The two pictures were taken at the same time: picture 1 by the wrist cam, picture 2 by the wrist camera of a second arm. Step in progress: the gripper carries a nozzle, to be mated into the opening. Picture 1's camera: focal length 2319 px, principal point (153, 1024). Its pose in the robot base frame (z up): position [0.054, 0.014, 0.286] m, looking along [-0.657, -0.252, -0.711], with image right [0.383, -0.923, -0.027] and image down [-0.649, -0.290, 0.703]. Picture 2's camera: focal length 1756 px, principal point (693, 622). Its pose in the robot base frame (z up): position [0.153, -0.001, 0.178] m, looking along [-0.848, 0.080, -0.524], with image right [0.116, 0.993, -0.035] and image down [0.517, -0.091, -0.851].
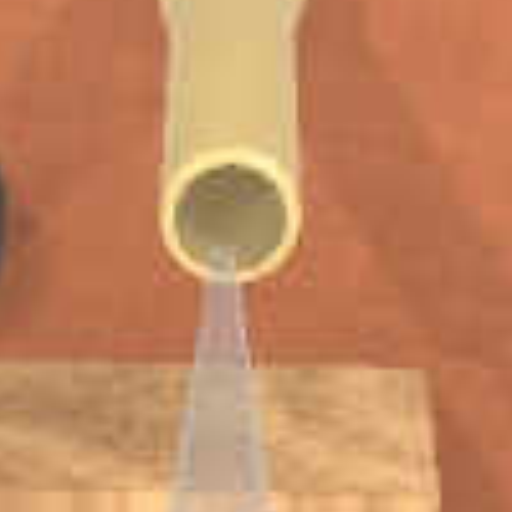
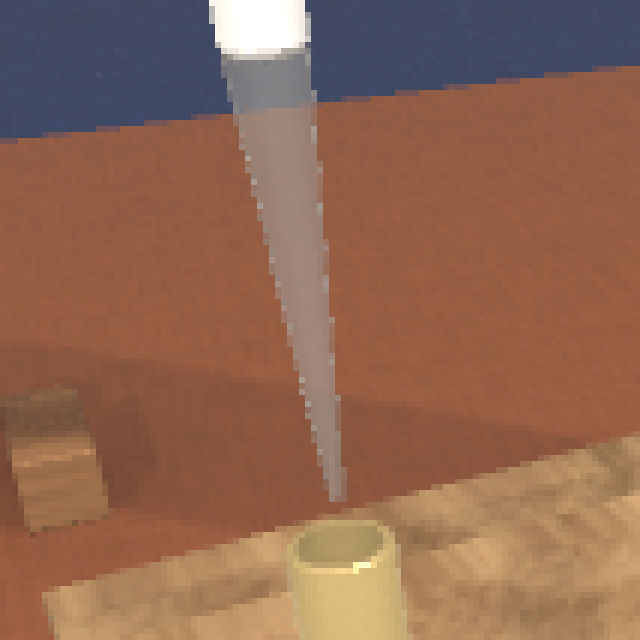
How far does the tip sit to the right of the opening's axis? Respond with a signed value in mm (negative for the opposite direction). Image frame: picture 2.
1

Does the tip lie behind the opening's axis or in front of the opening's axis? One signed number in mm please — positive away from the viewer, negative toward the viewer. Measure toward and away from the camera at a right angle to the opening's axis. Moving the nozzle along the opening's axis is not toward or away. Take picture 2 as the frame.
0

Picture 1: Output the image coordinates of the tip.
(223, 252)

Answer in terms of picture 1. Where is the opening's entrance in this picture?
(230, 219)

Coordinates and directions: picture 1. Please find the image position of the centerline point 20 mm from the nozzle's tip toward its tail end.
(222, 359)

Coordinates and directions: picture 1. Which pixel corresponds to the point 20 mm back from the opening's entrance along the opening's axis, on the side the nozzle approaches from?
(229, 322)

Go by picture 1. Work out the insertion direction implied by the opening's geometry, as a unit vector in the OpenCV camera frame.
[0.03, -0.70, 0.71]

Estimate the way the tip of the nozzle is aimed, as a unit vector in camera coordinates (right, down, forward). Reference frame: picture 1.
[0.03, -0.70, 0.71]

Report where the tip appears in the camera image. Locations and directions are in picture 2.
(336, 497)

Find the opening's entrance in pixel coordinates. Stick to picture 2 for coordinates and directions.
(339, 543)

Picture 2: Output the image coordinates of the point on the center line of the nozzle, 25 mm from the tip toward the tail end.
(305, 301)

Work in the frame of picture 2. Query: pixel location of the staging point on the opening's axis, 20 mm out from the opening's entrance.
(315, 393)

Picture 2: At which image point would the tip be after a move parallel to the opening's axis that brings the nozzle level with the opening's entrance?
(343, 541)

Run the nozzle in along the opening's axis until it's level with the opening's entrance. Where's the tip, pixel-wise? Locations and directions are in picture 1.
(223, 223)
